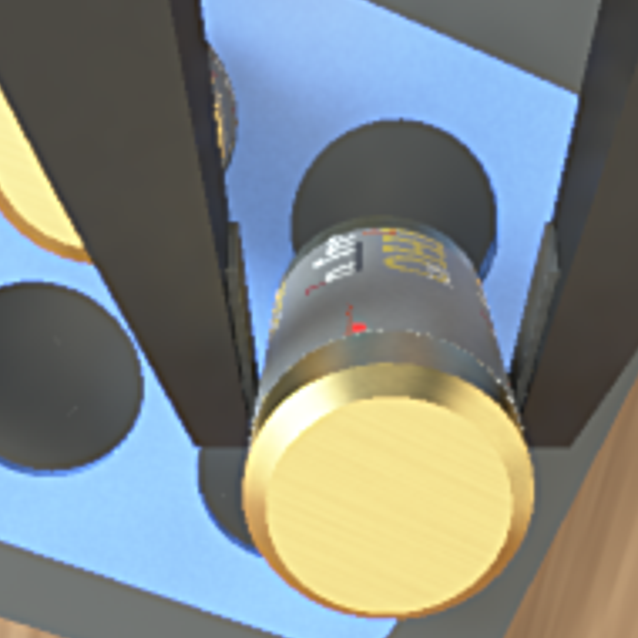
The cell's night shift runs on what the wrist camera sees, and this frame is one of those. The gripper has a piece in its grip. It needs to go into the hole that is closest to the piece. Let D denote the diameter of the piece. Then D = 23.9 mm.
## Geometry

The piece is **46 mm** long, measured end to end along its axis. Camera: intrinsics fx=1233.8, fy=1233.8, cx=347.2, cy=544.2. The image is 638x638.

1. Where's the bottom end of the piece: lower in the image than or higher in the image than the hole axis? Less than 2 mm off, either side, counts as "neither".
Lower

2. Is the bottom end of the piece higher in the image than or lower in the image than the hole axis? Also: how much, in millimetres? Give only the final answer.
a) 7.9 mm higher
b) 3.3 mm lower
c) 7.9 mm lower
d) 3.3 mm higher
c

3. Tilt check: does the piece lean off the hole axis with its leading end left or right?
Right

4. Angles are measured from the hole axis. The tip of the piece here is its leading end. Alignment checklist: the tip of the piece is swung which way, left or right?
right

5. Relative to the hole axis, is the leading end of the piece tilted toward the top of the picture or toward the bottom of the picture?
Up
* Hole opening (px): (395, 229)
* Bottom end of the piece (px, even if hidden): (379, 315)
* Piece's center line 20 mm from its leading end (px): (382, 384)
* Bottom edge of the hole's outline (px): (394, 333)
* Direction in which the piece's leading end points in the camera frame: [0.01, -0.50, 0.86]

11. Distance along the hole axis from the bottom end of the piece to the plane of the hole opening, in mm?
Unclear when looking along the axis: about 0 to 15 mm. A look from the side would help.
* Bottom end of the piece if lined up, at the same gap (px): (402, 245)
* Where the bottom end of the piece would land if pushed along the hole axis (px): (373, 295)
